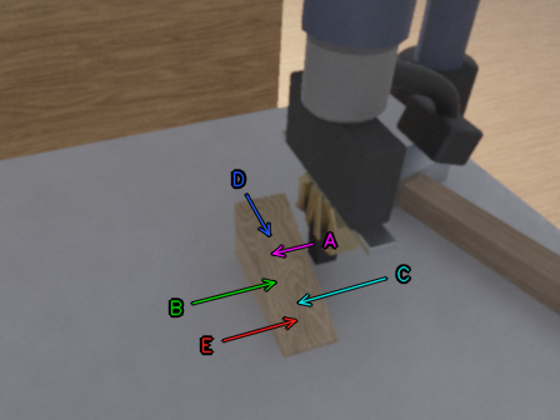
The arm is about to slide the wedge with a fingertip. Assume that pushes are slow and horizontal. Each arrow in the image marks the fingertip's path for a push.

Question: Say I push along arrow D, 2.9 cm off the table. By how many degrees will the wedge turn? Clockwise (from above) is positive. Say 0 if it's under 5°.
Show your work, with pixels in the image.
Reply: The push goes from (246, 194) to (269, 235).
In the image, it goes mostly down.
The center of mass is at (275, 263). Projected to the push's height, it's at (276, 249).
The push's line passes through the center of mass.
Pushing down, through the center of mass, slides it with almost no turn.
Answer: 0
